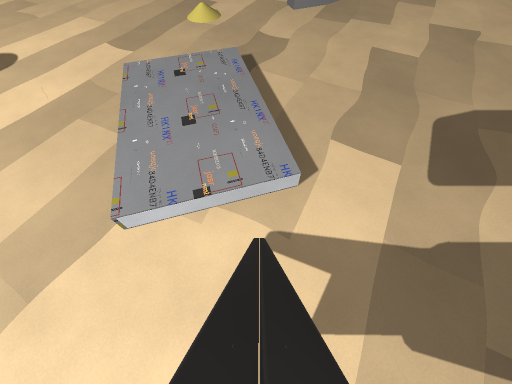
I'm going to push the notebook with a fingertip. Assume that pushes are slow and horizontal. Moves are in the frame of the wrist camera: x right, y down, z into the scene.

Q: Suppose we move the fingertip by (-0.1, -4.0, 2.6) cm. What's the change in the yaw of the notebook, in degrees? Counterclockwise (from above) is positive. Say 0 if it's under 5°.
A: 7
